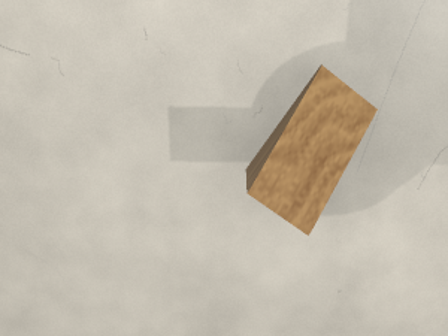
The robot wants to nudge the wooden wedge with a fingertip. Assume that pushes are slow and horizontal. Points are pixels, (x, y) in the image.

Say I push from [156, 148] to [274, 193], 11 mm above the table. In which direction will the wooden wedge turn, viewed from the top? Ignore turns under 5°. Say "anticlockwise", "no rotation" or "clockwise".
anticlockwise
